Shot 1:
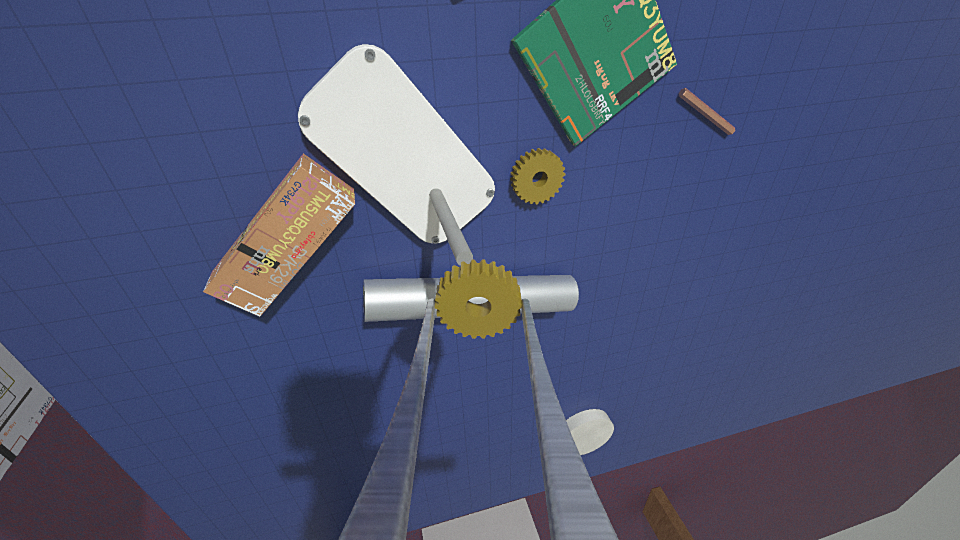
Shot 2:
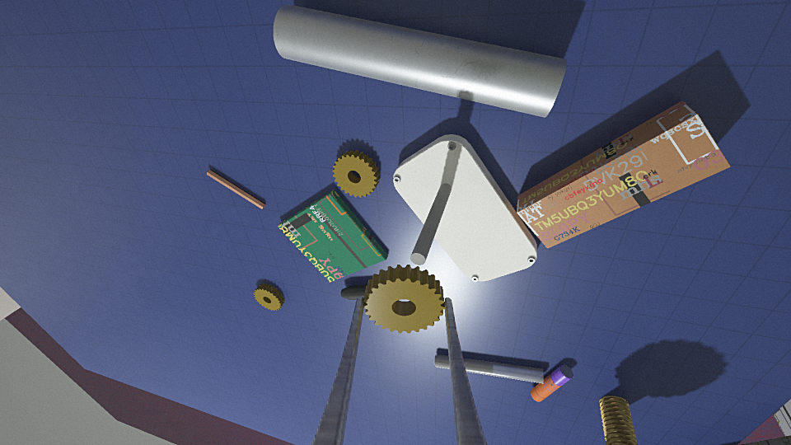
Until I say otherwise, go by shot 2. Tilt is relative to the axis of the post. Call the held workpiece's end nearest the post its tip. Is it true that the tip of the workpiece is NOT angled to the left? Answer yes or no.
no
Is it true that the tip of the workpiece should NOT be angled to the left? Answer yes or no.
yes
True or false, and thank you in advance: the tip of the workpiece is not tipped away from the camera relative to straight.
False
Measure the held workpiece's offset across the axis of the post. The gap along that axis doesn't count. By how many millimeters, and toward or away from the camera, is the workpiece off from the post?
1 mm toward the camera.
